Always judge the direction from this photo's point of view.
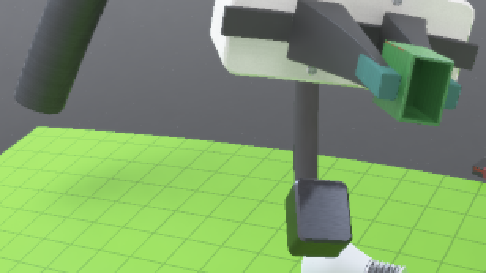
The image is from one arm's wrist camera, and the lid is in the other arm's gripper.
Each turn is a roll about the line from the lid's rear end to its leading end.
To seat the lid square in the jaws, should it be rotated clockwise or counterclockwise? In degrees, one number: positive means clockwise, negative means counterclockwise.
0
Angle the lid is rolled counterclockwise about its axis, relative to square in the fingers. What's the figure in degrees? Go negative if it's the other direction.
0
